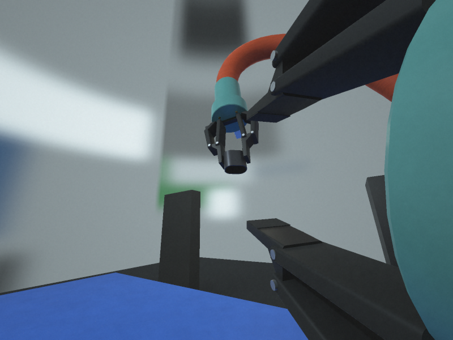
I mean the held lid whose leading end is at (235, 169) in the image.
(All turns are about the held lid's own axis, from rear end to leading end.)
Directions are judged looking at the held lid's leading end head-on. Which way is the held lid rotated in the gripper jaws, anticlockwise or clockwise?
clockwise
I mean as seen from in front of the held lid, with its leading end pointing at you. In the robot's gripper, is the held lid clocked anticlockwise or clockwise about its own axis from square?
clockwise
